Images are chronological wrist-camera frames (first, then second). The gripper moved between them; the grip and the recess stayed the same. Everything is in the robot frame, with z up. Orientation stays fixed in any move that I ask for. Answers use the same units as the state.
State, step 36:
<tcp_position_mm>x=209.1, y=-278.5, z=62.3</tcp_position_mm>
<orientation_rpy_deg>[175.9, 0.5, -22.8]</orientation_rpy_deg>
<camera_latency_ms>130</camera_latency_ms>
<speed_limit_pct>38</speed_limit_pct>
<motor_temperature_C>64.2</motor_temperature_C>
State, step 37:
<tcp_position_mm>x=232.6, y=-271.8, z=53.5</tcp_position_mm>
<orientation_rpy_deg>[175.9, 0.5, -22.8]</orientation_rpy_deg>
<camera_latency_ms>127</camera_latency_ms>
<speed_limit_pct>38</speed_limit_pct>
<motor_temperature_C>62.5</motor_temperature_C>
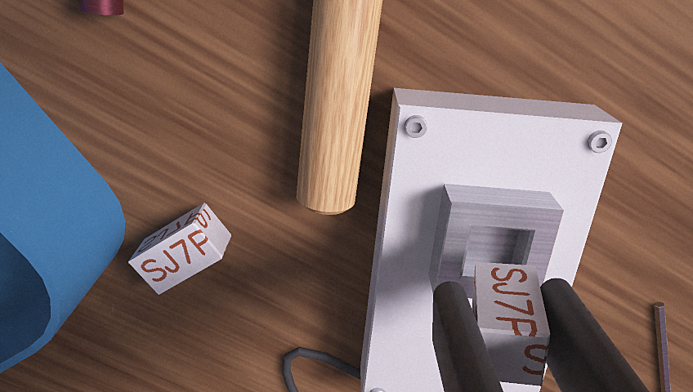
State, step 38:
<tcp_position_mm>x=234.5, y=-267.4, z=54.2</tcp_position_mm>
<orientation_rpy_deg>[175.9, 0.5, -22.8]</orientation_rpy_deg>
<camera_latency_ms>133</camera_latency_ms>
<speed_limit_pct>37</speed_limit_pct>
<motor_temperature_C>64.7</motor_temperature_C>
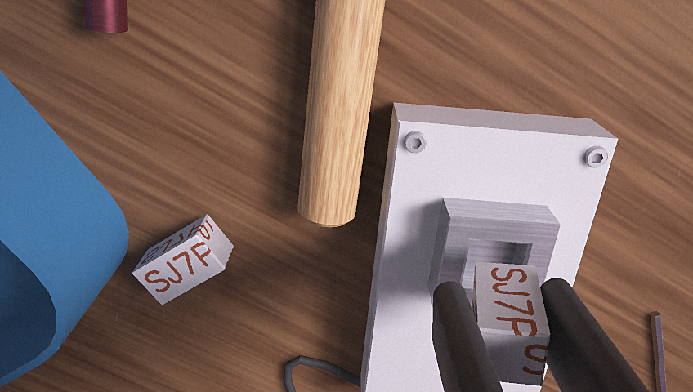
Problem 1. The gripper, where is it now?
x=234.5, y=-267.4, z=54.2
